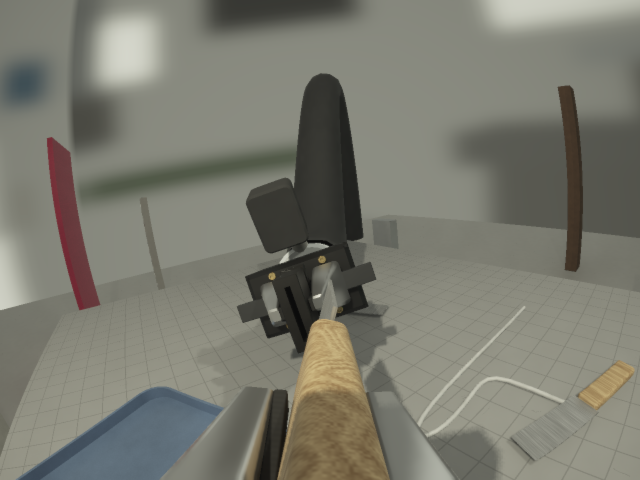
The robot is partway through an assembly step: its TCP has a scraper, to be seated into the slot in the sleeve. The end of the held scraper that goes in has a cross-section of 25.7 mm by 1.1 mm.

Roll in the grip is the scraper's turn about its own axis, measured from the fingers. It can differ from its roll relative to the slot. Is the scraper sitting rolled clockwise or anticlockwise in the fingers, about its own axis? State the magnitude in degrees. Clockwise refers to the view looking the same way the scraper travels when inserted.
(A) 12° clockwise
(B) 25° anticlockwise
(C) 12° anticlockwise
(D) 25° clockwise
A
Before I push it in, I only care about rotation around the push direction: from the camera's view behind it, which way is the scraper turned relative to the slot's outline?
Clockwise
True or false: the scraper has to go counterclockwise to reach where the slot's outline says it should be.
True.
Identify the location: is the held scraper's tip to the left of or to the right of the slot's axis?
Right
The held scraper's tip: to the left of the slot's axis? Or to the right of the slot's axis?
Right
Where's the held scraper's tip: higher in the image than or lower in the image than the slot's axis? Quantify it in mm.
Higher, 5.2 mm
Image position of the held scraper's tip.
(322, 306)
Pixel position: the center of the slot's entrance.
(296, 314)
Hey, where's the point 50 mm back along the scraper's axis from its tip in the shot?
(322, 339)
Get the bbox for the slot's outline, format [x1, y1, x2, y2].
[284, 285, 309, 342]
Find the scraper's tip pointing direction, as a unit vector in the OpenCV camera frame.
[0.01, 0.02, 1.00]
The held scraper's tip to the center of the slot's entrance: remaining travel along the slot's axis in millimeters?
Unclear from nearly end-on: probably 0 to 13 mm. A side view would help.
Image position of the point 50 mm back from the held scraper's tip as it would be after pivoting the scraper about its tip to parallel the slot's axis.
(322, 339)
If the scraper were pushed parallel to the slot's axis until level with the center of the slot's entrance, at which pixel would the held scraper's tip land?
(322, 303)
